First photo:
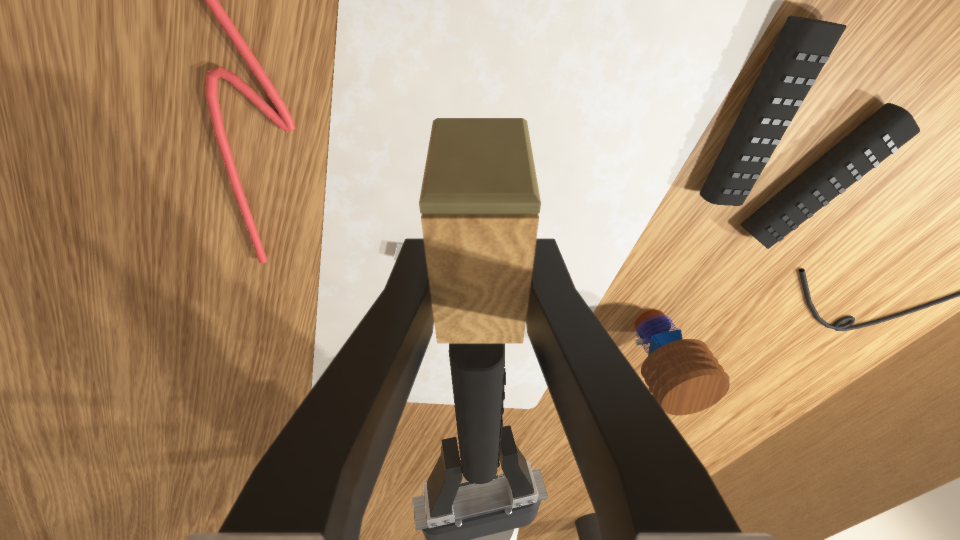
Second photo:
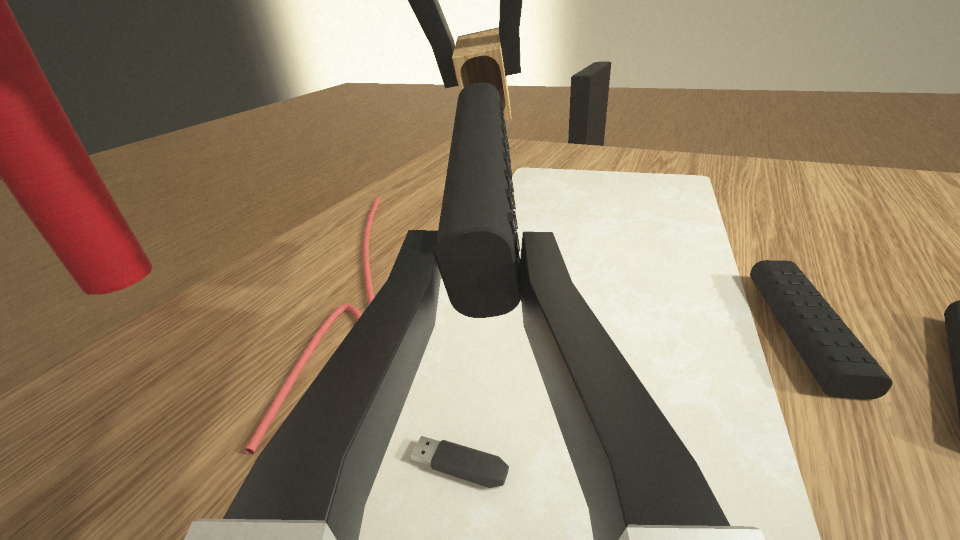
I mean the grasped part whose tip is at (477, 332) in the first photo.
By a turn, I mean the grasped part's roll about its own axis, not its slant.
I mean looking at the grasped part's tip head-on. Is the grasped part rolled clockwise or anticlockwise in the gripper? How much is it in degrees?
11.9° clockwise

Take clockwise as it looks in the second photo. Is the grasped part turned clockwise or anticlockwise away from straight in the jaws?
Anticlockwise
